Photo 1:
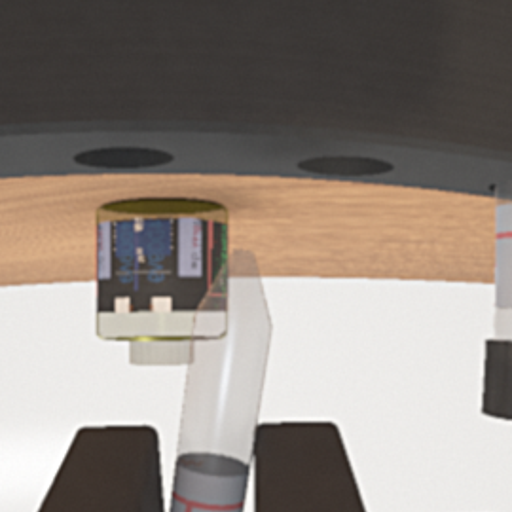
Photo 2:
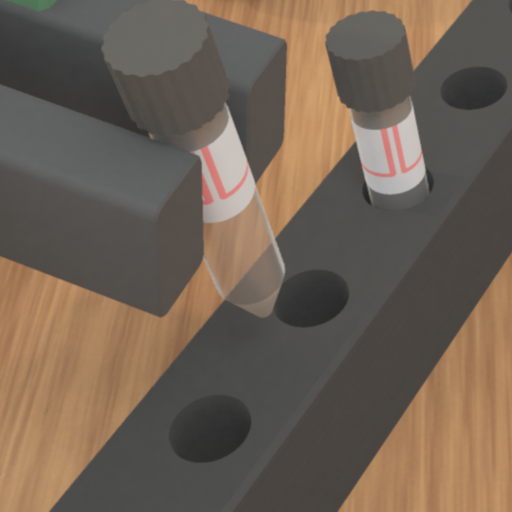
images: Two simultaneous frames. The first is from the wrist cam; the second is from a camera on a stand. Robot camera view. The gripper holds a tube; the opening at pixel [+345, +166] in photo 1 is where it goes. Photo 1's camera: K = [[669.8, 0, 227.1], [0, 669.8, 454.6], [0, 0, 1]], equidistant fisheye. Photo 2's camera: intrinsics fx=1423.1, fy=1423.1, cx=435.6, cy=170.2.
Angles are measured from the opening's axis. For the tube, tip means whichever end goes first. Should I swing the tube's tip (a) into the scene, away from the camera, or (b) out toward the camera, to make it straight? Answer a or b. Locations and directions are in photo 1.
a
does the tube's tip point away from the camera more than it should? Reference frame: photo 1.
no
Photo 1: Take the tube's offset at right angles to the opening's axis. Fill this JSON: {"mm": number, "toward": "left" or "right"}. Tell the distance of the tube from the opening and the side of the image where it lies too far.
{"mm": 13.5, "toward": "left"}
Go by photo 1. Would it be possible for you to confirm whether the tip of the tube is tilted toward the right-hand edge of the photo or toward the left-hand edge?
It is tilted toward the right-hand edge.
